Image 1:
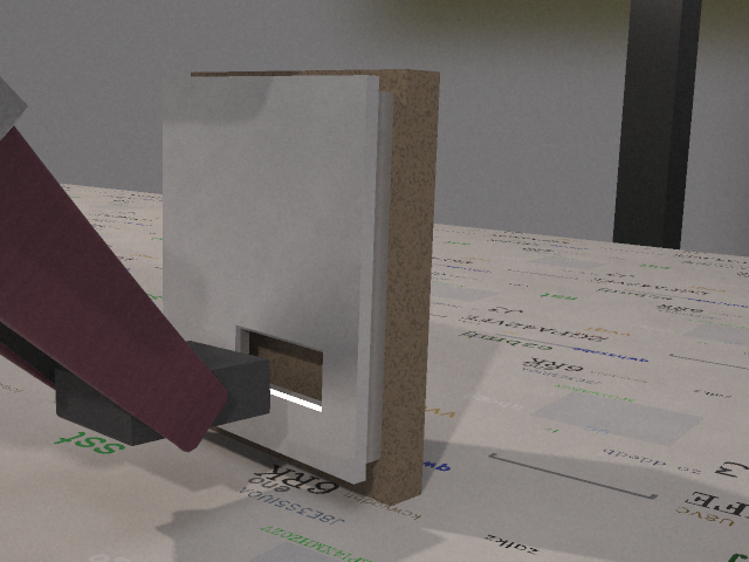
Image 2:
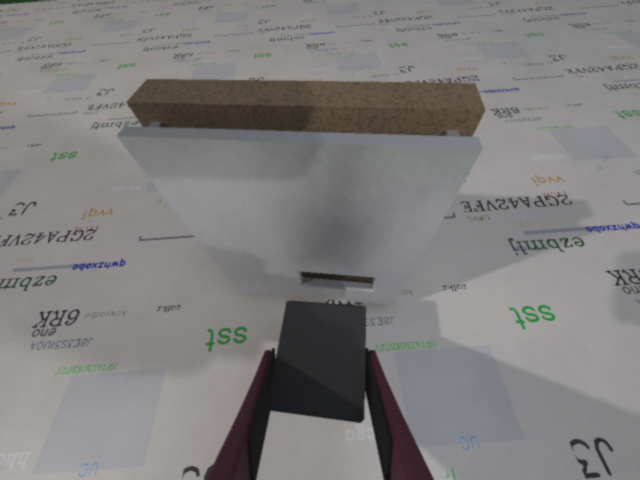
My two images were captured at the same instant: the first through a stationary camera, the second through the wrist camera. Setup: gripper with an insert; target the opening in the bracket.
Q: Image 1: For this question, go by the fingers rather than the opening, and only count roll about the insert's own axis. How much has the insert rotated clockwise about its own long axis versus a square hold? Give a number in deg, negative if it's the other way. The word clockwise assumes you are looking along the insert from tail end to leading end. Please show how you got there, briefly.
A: Across its leading end, its midline runs from [231, 353] to [232, 395]
Square in the fingers, that would run from [232, 353] to [230, 395]
So it's rolled about 5° anticlockwise
Final answer: -5

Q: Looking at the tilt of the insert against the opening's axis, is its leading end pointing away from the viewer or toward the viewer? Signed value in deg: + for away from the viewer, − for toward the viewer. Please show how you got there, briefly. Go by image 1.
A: If it were straight, the insert would be seen about 55° from end-on
It's seen about 55° from end-on
Its tail end leans 55 - 55 = 0°
Final answer: 0

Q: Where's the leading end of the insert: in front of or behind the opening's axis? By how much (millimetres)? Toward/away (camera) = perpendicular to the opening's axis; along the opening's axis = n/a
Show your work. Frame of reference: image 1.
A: Image 1: leading end at [231, 374], opening at [276, 366]
Image 2: leading end at [326, 307], opening at [336, 281]
Let g be the gap along the axis, d the offset away from image 1's camera, and s the offset downward in image 1
s ≈ -0.2 mm
In image 1 it looks 12.2 mm out along the axis: 0.79 g + 0.61 d = 12.2
In image 2 it looks -3.4 mm across the axis (right is positive): -0.94 d + 0.35 s = -3.4
Solving: g = 12.7 mm, d = 3.5 mm
Final answer: behind, 3.5 mm

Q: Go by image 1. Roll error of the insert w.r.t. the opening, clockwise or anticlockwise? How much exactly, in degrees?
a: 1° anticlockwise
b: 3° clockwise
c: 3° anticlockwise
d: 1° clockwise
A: c

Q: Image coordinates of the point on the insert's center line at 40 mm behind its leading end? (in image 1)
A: [95, 401]

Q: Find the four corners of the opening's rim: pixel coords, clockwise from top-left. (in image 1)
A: [237, 328], [320, 353], [319, 407], [237, 378]

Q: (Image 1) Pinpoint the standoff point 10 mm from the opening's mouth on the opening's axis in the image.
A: [247, 372]

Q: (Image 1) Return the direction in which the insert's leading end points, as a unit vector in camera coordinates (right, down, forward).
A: [0.70, -0.09, 0.71]

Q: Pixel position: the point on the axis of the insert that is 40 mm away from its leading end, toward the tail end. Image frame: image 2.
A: [316, 410]

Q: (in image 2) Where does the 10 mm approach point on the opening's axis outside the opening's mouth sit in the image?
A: [334, 302]

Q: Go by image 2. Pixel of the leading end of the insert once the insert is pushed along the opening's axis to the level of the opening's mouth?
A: [329, 282]

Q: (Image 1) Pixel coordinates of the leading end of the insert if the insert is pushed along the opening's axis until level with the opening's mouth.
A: [268, 367]

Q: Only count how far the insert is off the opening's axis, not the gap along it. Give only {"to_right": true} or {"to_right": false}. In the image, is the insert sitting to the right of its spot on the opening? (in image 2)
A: {"to_right": false}

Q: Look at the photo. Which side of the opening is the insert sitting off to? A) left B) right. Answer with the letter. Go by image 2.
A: A
